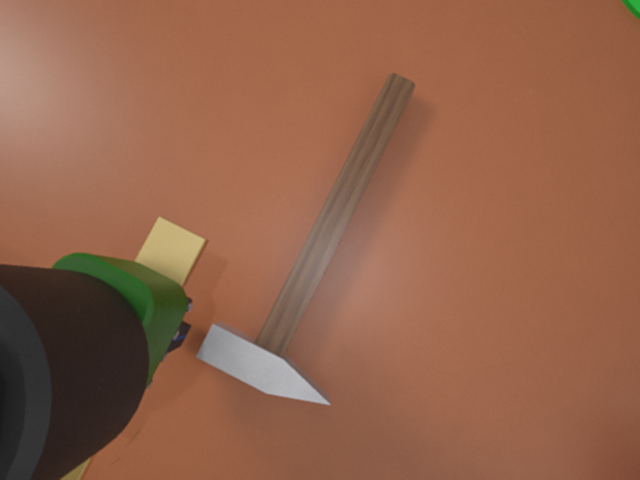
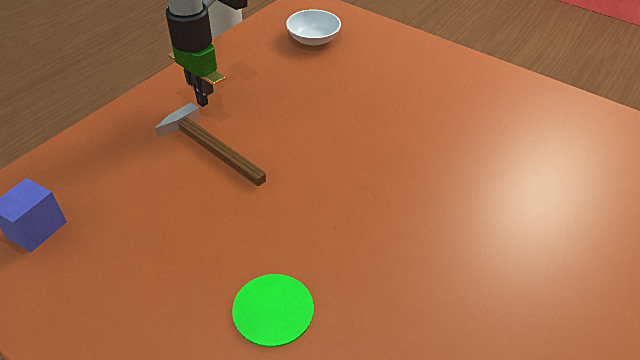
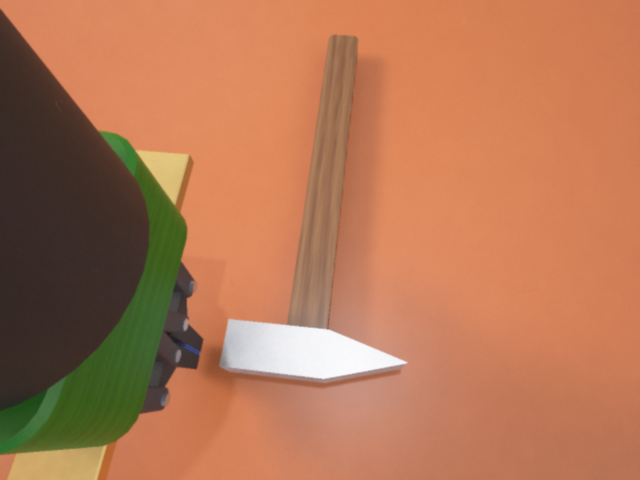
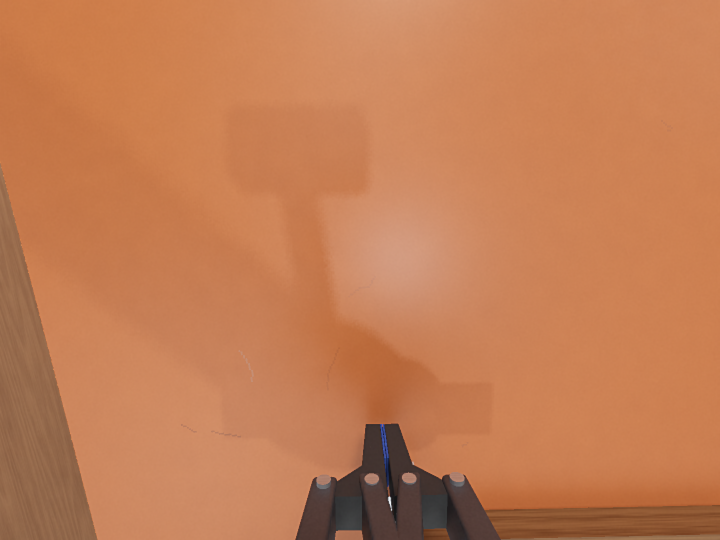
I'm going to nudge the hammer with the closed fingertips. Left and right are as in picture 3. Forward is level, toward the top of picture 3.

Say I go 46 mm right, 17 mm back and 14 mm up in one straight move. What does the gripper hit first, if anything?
The hammer
